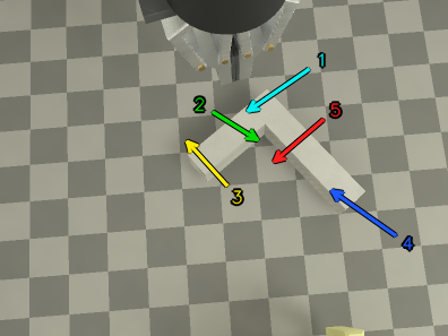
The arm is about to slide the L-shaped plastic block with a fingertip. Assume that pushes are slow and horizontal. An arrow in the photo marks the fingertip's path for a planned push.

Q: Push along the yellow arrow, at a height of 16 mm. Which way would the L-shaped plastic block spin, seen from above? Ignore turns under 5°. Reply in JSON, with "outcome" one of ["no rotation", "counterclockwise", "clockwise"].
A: {"outcome": "clockwise"}
